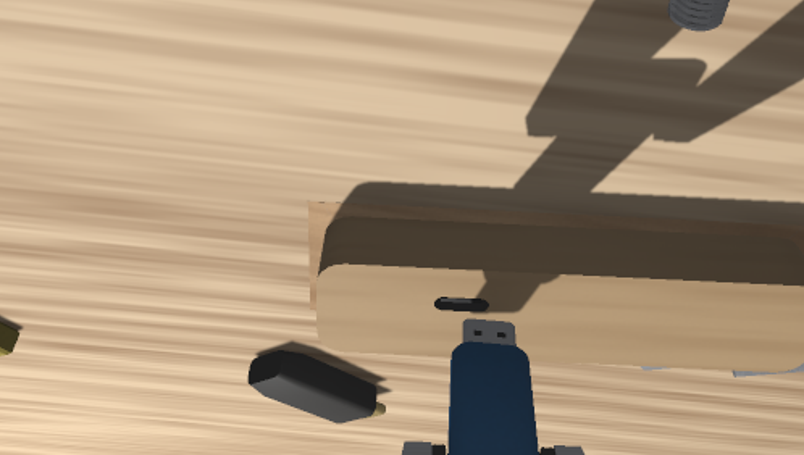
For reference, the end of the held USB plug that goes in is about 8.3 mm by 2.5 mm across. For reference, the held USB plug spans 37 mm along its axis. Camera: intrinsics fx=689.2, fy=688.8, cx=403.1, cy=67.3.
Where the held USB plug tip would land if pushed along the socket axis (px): (487, 316)
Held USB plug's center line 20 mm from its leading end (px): (492, 431)
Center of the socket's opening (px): (461, 304)
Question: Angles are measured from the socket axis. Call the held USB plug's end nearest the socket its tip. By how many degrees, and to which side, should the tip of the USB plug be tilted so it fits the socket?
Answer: 3° to the left
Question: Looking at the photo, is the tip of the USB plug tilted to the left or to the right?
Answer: To the right.
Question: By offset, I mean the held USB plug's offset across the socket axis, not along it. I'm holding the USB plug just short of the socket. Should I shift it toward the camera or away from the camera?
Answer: I should shift it toward the camera.
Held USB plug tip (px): (488, 325)
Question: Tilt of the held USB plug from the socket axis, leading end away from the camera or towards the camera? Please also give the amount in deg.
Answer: Away, 8 deg
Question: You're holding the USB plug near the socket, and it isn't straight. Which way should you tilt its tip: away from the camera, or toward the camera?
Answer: toward
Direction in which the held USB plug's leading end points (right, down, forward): [0.09, -0.36, 0.93]
